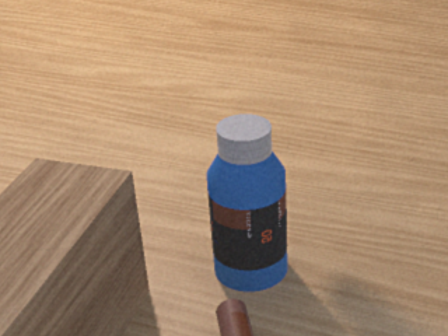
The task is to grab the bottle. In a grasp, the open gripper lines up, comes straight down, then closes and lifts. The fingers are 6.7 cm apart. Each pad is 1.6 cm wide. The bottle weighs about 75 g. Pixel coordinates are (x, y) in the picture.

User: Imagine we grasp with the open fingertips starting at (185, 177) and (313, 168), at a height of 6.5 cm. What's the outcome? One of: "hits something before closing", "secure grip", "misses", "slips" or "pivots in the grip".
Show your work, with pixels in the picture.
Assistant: Way in: clear.
The fingers overlap it by 2.6 cm from their tips.
Width at the pads: 3.9 cm
Once gripped, the pads press on it about 30° from head-on.
Weight: about 75 g
Center of mass: (248, 209), 0.3 cm horizontally from the middle of where it's gripped
The pads can hold that.
Answer: secure grip
